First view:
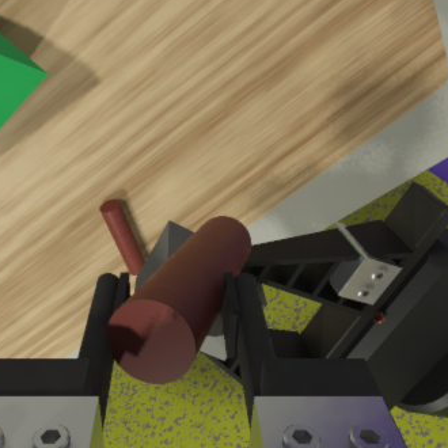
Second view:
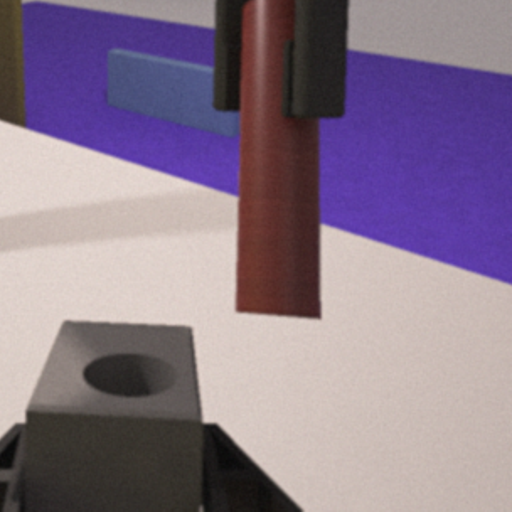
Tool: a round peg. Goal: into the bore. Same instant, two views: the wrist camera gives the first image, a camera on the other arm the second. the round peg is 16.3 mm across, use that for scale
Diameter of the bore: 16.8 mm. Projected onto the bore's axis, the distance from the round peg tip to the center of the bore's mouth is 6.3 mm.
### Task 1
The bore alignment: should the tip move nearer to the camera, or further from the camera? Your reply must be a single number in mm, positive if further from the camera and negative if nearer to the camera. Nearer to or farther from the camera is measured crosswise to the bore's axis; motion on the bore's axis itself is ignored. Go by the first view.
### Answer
30.6
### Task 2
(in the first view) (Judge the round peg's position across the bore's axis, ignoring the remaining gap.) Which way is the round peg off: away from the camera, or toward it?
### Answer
toward
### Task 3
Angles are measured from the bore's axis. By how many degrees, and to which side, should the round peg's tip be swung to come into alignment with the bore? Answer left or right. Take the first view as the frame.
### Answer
14 degrees, left
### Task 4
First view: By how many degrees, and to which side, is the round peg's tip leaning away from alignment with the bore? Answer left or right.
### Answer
14 degrees, right
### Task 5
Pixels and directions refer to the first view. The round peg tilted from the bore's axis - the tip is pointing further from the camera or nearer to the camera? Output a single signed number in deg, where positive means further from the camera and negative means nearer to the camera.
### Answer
14
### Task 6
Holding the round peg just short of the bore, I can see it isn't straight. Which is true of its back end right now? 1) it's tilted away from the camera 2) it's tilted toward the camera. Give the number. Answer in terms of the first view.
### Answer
2
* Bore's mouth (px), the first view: (215, 316)
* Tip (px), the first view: (223, 243)
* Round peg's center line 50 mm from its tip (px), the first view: (174, 309)
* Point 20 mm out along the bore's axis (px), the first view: (220, 356)
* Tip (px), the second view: (277, 316)
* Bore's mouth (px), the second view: (130, 373)
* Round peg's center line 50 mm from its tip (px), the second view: (279, 74)
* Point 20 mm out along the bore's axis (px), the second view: (132, 261)
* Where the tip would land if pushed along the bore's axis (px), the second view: (276, 347)
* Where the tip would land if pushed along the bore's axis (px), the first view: (222, 233)
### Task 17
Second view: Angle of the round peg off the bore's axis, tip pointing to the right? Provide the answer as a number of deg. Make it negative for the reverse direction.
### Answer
-1
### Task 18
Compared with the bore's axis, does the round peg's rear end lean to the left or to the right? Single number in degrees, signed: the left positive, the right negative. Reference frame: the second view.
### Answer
-1
